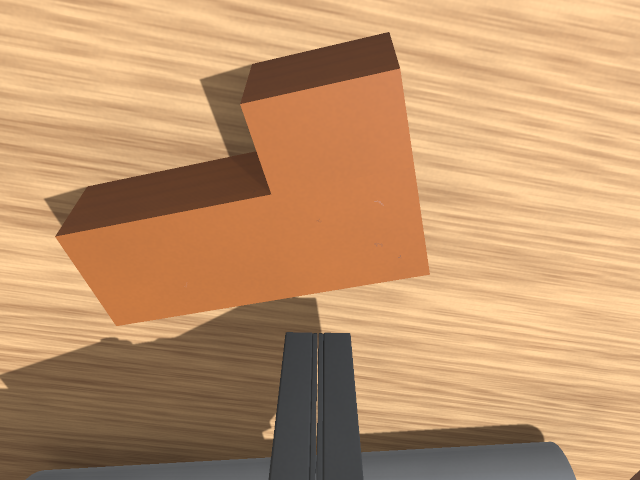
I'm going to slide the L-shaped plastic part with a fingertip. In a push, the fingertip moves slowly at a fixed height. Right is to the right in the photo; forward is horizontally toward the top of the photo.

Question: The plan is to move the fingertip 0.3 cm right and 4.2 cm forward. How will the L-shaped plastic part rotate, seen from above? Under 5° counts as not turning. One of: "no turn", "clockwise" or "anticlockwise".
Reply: anticlockwise
